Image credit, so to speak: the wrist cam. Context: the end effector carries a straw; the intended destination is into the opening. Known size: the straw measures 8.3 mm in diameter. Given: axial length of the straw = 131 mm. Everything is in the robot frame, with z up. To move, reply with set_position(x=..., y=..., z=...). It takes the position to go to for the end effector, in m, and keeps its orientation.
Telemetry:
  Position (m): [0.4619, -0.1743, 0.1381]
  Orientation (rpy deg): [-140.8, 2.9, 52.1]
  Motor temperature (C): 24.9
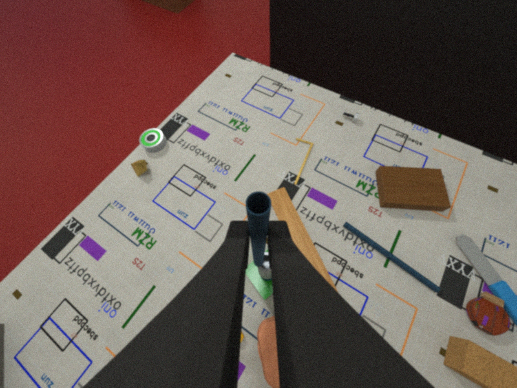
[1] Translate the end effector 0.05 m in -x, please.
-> set_position(x=0.4119, y=-0.1743, z=0.1381)
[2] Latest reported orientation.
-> [-140.8, 2.9, 52.1]
